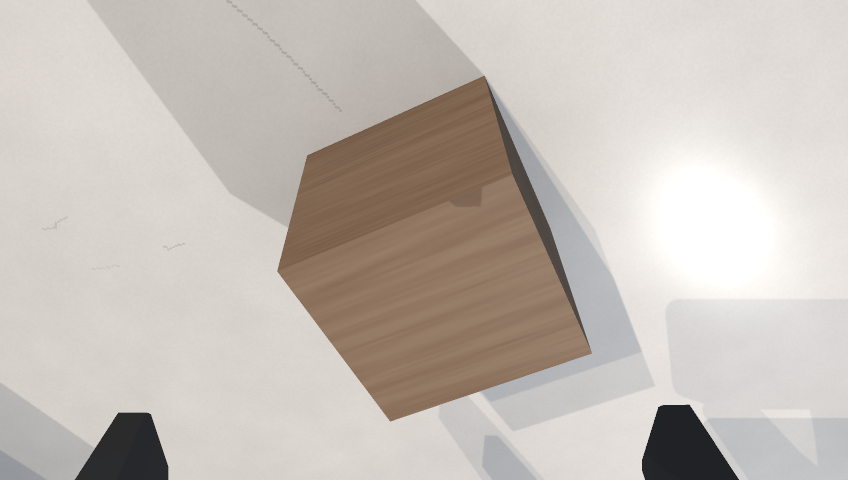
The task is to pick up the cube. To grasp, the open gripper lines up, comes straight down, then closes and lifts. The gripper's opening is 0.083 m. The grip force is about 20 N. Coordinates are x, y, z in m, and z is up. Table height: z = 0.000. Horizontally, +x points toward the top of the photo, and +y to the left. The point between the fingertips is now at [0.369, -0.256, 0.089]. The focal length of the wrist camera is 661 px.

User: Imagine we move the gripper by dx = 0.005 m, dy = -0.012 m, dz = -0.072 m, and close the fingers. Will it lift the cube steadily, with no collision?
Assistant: Yes

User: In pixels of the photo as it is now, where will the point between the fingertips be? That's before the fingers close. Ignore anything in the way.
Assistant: [452, 193]

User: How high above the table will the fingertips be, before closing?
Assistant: 0.017 m

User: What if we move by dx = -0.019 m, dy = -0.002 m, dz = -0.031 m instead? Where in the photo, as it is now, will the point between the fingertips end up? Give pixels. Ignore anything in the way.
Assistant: [415, 378]

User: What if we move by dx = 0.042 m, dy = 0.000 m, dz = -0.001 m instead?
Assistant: [403, 230]

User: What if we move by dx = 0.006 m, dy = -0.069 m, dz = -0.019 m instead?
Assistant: [769, 327]

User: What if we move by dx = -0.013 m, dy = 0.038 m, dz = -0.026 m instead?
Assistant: [228, 379]

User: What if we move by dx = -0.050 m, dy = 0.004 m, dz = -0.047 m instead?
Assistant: [395, 418]

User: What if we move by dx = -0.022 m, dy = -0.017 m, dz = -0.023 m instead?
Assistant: [484, 416]
